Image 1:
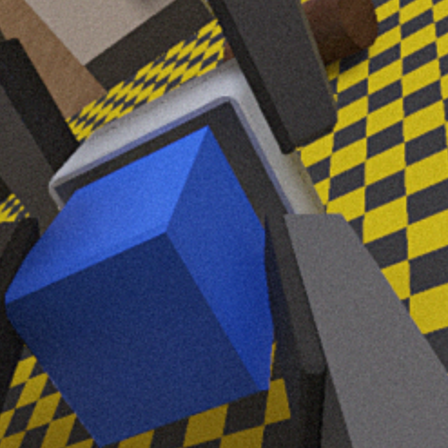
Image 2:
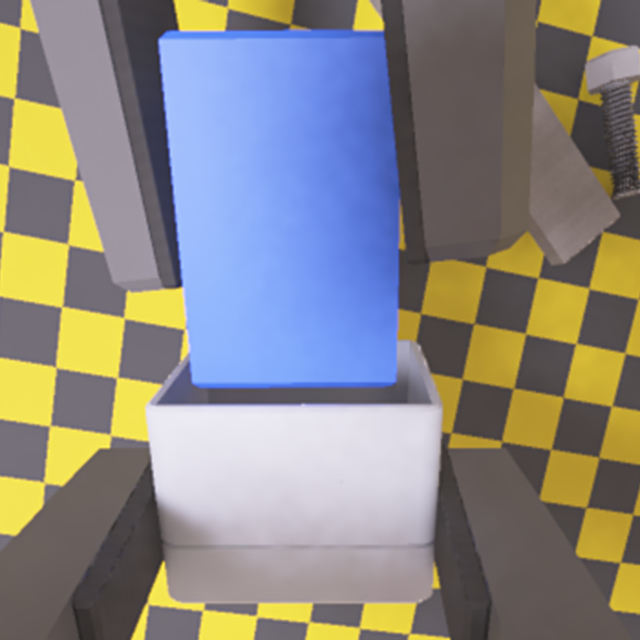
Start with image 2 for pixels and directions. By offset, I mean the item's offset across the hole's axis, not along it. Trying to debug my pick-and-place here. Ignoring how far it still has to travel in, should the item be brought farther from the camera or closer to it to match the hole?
Farther
